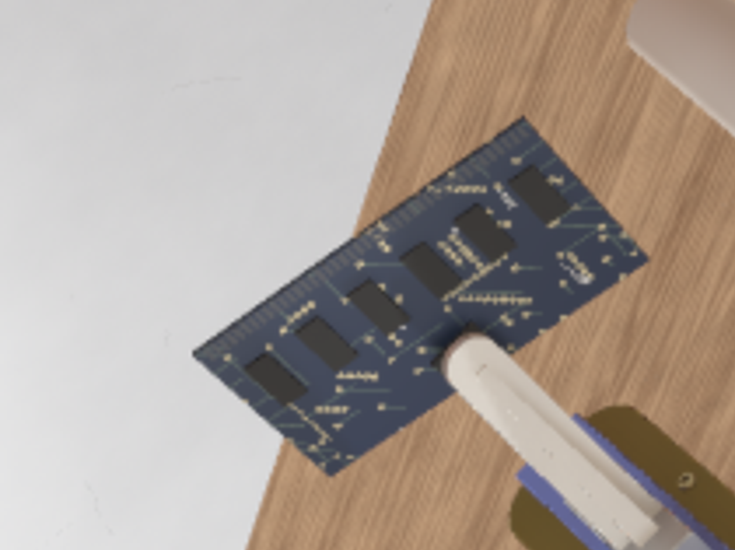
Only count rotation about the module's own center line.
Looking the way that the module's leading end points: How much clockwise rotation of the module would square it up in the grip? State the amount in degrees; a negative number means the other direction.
20
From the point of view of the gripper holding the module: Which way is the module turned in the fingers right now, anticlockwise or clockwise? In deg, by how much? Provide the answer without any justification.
anticlockwise, 20°
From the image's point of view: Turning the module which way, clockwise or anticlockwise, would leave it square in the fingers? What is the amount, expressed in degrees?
anticlockwise, 20°
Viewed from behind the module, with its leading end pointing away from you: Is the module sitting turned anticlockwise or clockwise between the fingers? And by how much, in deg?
anticlockwise, 20°
